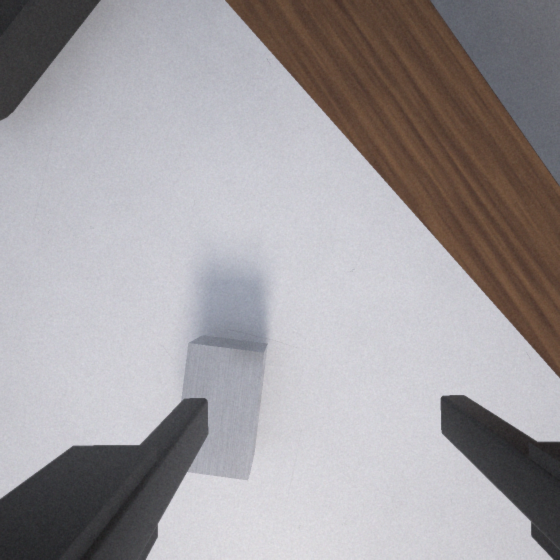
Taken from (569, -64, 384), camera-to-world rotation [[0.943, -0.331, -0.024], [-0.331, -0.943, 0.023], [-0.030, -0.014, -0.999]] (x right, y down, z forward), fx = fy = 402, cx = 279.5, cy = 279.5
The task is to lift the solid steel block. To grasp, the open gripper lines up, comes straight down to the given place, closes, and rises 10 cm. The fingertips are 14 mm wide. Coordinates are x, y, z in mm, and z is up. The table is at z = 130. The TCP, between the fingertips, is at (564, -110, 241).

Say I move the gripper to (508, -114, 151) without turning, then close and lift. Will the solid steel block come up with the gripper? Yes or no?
Yes

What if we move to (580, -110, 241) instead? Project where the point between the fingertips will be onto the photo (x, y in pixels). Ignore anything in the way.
(366, 400)

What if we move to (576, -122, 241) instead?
(368, 435)

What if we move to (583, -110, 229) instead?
(369, 388)

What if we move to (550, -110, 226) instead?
(286, 414)

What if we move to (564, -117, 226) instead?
(326, 419)

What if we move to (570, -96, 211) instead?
(320, 356)

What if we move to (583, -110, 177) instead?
(348, 362)

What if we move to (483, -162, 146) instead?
(210, 491)
